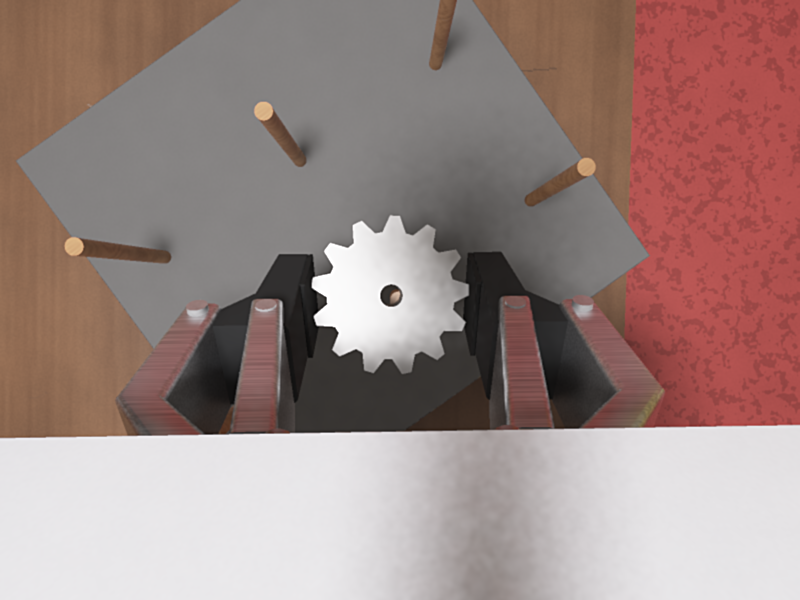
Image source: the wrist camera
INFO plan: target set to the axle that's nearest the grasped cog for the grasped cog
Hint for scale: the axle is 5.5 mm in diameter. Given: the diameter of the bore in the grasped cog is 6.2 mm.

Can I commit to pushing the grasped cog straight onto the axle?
No. Tilt the grasped cog's tail end 2° to the left, pivoting on its leading end. Shift the grasped cog 2.9 mm to the right and 2.1 mm toward the bottom of the picture. Then slide it straight on.

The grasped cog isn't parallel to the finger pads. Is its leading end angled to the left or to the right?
left

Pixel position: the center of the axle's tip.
(398, 300)

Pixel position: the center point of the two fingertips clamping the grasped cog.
(390, 288)

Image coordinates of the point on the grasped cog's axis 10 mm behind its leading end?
(390, 295)

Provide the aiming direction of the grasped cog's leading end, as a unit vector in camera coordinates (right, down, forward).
[-0.05, -0.04, 1.00]

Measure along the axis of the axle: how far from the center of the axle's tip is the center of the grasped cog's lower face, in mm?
Unclear when looking along the axis: probably 0 to 4 mm. A look from the side would settle it.

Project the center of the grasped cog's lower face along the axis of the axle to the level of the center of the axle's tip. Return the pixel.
(389, 293)

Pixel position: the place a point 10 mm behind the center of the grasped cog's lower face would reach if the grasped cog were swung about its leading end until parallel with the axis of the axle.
(389, 294)

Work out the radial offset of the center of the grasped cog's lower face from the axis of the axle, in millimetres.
3.6 mm
